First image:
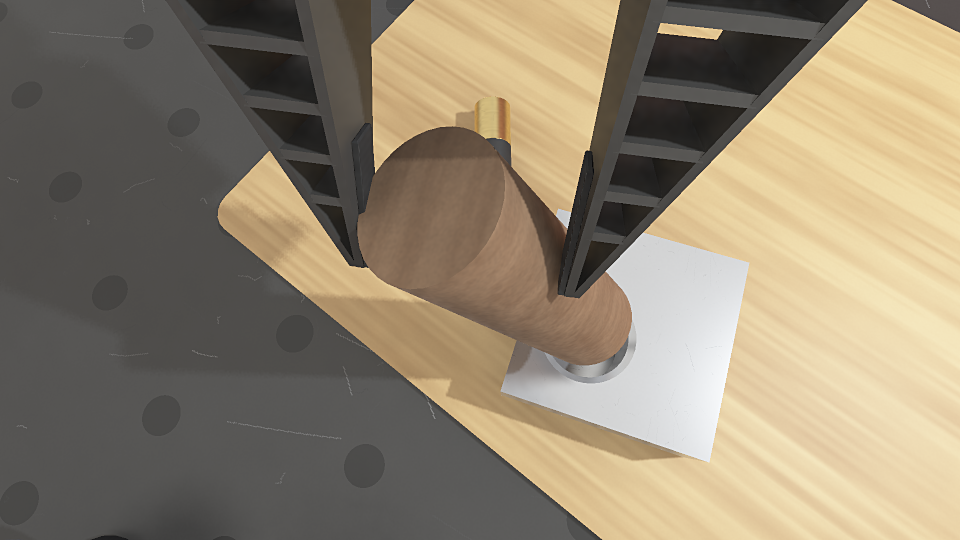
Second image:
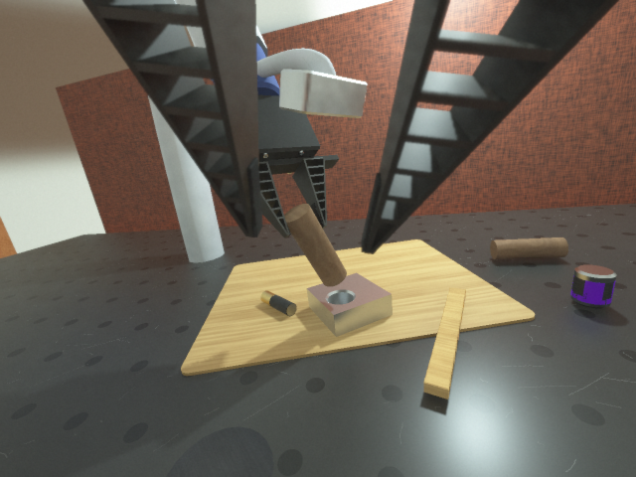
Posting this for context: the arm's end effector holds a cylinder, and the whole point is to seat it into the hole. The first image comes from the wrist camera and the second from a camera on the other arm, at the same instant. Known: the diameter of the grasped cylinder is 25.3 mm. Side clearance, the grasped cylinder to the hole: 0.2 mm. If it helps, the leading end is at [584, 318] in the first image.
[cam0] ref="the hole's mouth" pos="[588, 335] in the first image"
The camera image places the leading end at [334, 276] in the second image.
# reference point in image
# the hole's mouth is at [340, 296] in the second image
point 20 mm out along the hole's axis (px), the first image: [599, 323]
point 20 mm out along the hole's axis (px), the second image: [338, 278]
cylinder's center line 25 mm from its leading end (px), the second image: [323, 258]
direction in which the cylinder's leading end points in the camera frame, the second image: [0.44, 0.75, 0.49]
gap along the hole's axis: 23.2 mm
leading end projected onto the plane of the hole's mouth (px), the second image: [336, 298]
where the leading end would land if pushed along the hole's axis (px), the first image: [573, 332]
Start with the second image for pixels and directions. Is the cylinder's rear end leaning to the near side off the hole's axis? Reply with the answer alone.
yes
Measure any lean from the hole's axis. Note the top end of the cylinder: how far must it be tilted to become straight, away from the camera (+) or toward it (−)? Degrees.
16°
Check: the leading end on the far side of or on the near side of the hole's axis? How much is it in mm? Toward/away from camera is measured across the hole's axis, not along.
2.6 mm to the near side
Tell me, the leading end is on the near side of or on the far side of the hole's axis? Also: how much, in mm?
2.6 mm to the near side
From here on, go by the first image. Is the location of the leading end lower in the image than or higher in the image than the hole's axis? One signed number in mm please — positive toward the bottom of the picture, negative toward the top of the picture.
-0.8
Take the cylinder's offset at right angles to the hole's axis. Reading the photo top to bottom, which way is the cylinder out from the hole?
Toward the top
